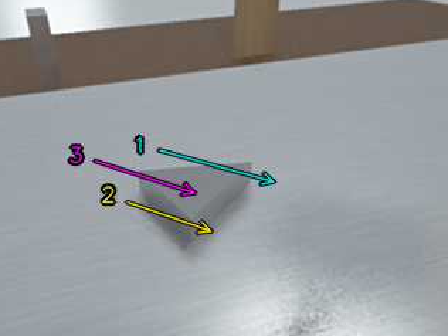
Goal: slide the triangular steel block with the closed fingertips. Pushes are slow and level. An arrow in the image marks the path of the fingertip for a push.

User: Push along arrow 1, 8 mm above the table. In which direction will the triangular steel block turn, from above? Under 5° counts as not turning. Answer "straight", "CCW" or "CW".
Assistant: CW
